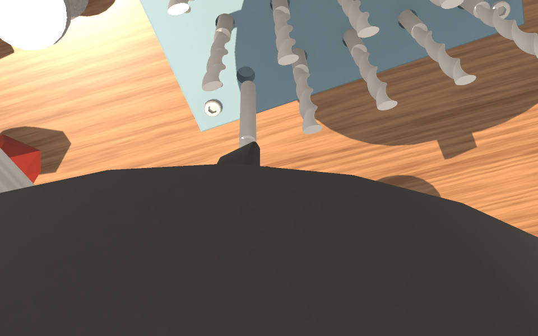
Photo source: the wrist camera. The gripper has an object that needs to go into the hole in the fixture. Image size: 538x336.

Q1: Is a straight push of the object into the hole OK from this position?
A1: No. Swing the object's back end 7 degrees towards the camera, pivoting on its leading end. Move the object 1 mm left and 1 mm towards the camera. Then slide it straight in.
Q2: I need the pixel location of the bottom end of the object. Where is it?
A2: (248, 86)
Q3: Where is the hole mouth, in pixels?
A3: (245, 75)
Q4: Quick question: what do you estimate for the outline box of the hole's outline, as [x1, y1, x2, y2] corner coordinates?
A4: [236, 66, 255, 84]
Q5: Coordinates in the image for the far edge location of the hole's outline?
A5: (245, 84)
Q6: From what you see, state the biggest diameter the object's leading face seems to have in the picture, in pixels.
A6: 15 px
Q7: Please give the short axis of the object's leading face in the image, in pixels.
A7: 13 px
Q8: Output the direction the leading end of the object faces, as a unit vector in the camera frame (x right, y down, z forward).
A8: [-0.03, -0.62, 0.79]
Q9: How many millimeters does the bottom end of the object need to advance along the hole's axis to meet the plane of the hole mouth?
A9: 4 mm
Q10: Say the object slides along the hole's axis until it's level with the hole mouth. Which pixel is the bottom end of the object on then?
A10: (248, 79)
